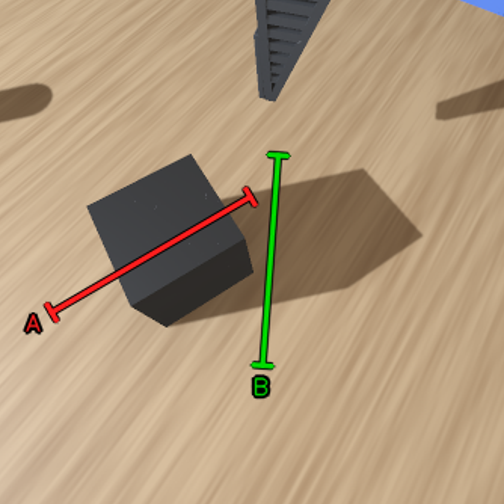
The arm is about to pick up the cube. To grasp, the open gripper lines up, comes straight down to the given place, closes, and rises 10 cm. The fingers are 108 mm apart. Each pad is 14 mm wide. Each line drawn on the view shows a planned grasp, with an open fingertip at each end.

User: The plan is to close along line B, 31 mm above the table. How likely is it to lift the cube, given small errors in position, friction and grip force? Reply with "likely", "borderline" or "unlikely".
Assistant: unlikely
